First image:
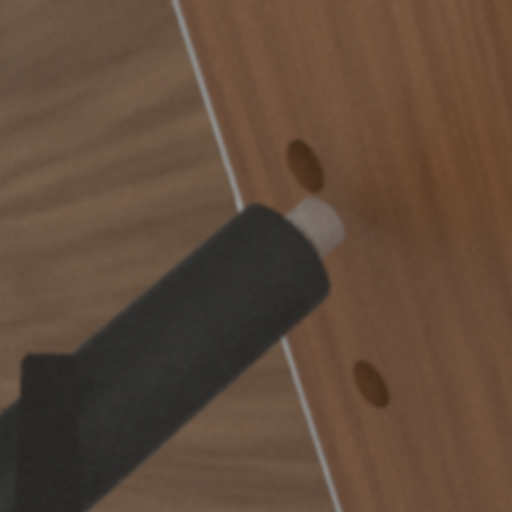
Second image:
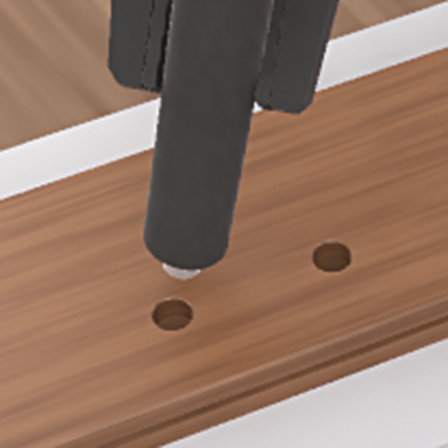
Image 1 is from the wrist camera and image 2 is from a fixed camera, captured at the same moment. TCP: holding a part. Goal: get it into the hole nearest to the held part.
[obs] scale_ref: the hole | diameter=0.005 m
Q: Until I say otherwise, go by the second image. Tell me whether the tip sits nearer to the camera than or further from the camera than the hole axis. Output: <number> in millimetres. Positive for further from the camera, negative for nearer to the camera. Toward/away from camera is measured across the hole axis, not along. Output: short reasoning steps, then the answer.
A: The second image: tip at (181, 265), hole at (172, 313)
The first image: tip at (325, 218), hole at (304, 167)
Let g be the gap along the axis, d the offset away from the second image's camera, and s the offset to the right in the second image
s ≈ 2.0 mm
In the second image it looks 5.8 mm out along the axis: 0.62 g + 0.78 d = 5.8
In the first image it looks 0.4 mm out along the axis: 0.86 g - 0.43 d + 0.29 s = 0.4
Solving: g = 2.5 mm, d = 5.4 mm
Answer: 5.4
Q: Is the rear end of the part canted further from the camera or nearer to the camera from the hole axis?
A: further
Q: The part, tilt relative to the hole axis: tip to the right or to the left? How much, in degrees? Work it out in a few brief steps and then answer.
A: Tip at (181, 265)
30 mm back along its center line: (209, 89)
If it were straight, that would be at (157, 100)
The difference has a component of 53.3 px to the right
At about 8.69 px/mm, that's 53.3 / 8.69 = 6.1 mm
Its rear end leans asin(6.1 / 30) = 12° that way, so its tip points to the left
Answer: left, 12°
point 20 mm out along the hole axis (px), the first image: (120, 266)
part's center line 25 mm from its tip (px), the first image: (113, 402)
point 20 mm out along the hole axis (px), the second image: (156, 209)
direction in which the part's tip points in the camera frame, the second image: [-0.23, 0.60, 0.77]
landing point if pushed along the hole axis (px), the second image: (183, 278)
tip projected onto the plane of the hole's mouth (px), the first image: (347, 206)
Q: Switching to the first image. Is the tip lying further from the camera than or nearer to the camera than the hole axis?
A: nearer
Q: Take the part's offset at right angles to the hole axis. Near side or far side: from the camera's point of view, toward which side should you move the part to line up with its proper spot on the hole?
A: Far side
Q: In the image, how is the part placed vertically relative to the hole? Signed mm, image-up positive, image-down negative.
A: -4.8 mm
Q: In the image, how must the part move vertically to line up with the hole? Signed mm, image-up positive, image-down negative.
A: +4.8 mm
